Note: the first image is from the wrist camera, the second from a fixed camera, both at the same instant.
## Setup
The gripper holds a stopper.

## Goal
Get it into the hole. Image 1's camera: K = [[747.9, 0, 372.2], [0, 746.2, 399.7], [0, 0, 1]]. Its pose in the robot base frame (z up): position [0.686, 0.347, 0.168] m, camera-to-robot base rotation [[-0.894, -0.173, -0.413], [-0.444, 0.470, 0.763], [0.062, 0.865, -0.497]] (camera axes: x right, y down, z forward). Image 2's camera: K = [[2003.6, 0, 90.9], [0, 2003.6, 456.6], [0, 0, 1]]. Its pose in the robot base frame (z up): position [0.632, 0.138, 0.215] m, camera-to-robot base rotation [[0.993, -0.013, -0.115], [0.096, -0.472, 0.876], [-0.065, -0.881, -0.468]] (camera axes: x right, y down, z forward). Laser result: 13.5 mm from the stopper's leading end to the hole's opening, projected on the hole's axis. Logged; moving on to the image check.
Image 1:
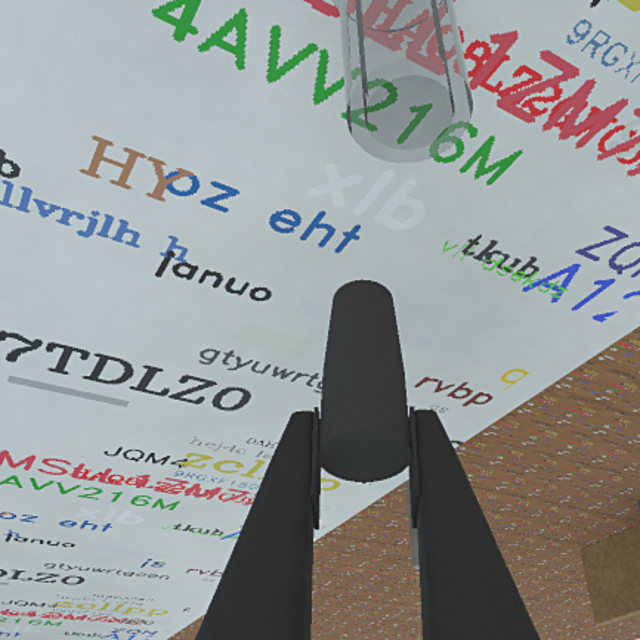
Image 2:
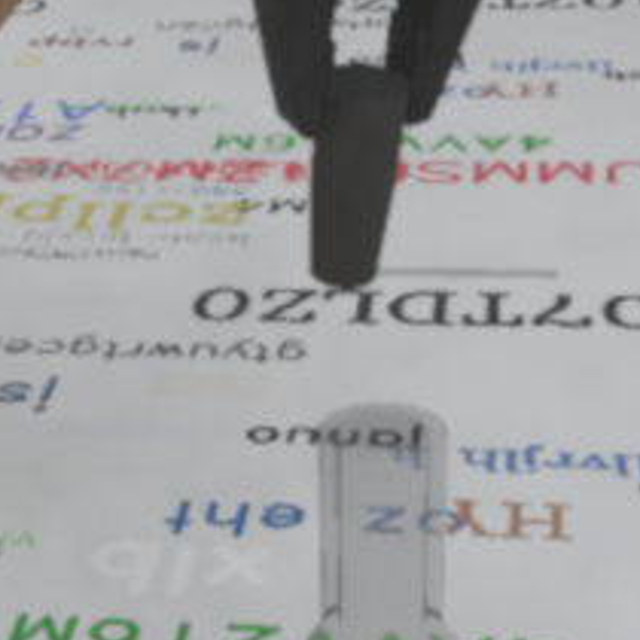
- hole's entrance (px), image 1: [409, 114]
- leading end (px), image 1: [362, 302]
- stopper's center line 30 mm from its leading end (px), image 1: [364, 439]
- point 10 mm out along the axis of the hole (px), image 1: [415, 160]
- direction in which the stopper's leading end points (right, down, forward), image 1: [-0.02, -0.79, 0.61]
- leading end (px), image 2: [342, 272]
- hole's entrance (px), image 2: [382, 430]
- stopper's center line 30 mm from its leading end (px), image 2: [361, 101]
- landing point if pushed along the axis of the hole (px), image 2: [343, 347]
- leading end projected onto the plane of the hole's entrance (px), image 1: [358, 244]
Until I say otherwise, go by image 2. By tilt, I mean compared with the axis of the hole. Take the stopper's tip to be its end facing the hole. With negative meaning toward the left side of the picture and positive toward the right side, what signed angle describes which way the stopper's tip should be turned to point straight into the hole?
+6°
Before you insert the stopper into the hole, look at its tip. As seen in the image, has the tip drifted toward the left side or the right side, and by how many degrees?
The left side, 6 degrees
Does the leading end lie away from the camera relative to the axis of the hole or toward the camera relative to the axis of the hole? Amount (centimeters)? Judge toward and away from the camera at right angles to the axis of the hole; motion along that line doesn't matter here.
away, 3.0 cm
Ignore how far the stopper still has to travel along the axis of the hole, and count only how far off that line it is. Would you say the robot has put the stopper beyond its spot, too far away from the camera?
Yes
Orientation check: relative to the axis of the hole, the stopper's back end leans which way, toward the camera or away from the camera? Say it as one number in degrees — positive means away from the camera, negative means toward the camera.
-6
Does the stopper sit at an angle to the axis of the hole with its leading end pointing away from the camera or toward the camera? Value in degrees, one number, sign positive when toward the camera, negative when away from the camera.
-6
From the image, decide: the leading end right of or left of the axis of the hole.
left
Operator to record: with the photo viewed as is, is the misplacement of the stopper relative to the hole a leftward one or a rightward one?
Leftward
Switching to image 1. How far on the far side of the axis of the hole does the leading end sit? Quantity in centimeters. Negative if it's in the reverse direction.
+2.8
